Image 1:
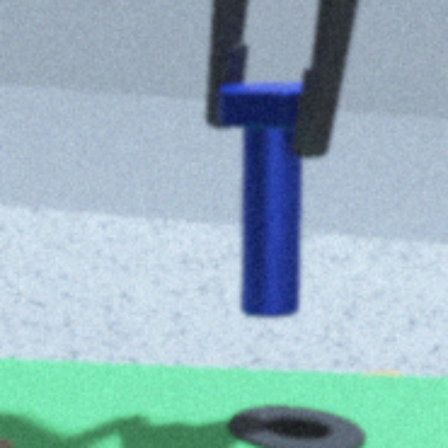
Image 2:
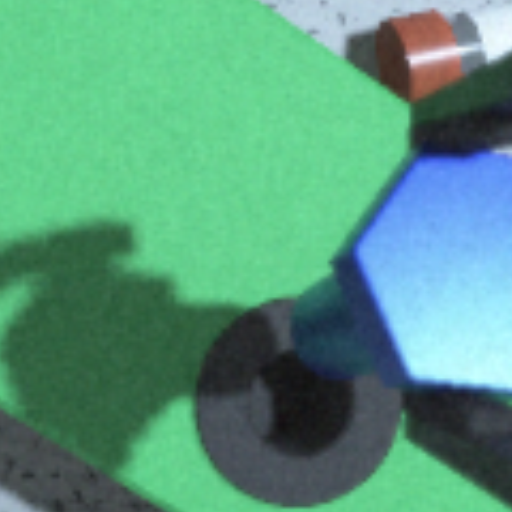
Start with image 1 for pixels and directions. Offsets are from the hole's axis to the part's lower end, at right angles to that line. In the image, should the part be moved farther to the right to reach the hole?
Yes
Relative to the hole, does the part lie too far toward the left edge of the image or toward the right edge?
It lies too far toward the left edge.
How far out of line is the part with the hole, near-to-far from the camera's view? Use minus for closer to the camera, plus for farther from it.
+7.3 mm
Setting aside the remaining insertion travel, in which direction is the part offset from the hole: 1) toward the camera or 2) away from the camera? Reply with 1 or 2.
2
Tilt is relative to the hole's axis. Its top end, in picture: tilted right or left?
left
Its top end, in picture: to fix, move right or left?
right
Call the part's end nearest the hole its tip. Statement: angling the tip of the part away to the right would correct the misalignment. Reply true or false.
false
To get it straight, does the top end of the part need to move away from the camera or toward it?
Toward
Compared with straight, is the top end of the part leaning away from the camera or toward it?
Away
